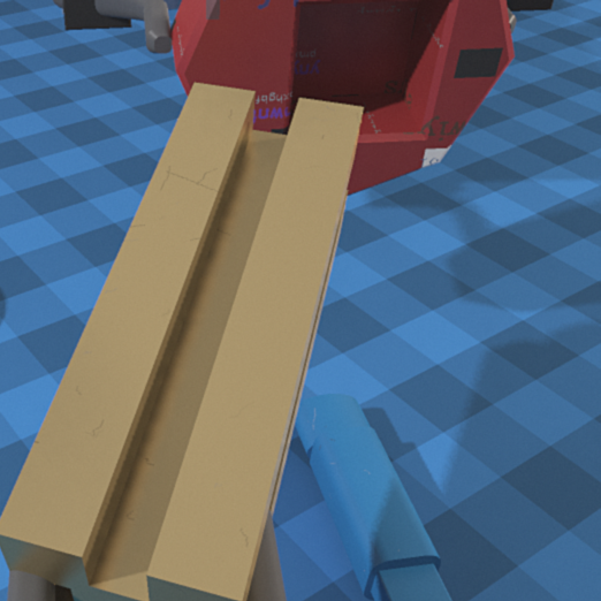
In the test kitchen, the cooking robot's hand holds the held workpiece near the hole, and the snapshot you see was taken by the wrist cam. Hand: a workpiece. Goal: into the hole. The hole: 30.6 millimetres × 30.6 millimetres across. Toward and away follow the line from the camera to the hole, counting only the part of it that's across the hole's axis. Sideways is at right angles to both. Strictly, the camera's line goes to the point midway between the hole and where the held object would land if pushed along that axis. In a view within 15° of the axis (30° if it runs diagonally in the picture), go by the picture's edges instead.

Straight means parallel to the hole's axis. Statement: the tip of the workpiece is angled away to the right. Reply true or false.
true
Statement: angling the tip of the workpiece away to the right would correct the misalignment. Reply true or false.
false
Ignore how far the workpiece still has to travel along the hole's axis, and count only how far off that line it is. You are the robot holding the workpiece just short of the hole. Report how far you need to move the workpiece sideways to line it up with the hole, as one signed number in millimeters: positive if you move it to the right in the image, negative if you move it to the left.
+22.9 mm
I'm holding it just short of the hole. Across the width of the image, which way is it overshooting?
To the left.
